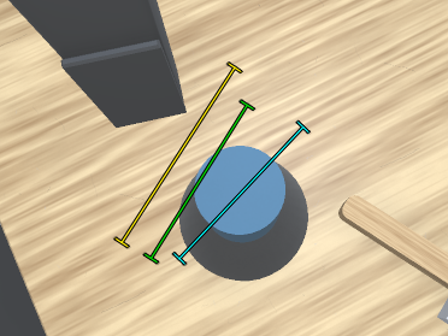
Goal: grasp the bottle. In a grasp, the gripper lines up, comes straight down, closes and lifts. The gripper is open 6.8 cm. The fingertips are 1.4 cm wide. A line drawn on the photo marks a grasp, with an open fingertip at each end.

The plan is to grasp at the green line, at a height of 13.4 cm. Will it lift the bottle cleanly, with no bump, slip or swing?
No
